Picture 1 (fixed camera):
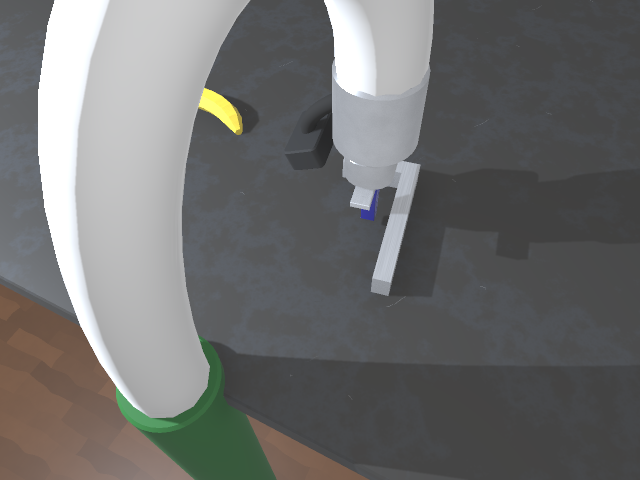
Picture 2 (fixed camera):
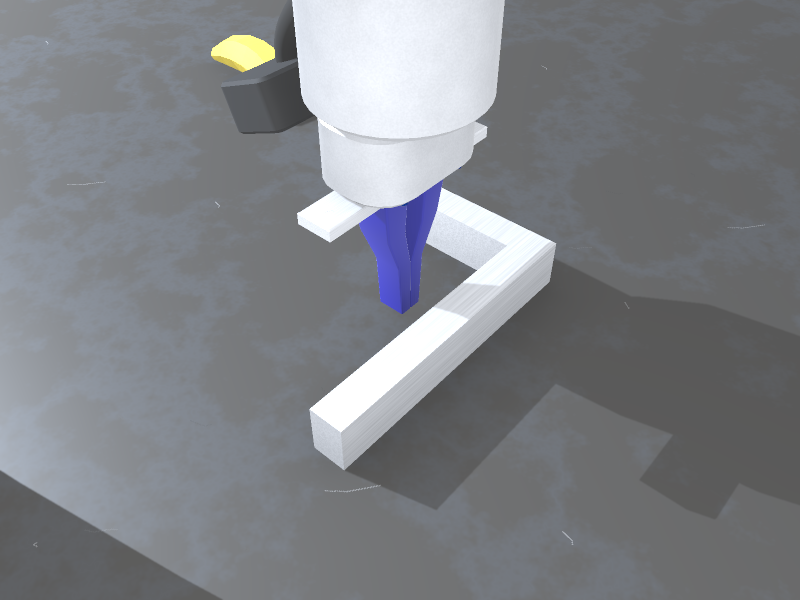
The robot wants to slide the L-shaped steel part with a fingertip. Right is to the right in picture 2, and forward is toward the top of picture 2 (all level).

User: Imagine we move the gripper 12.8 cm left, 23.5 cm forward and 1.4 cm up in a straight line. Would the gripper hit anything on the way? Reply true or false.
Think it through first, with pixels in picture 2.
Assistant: Path of the gripper's tip: (399, 300) to (214, 54)
Height above the table: 1.4 cm to 2.8 cm
Nothing is in the way.
Answer: false
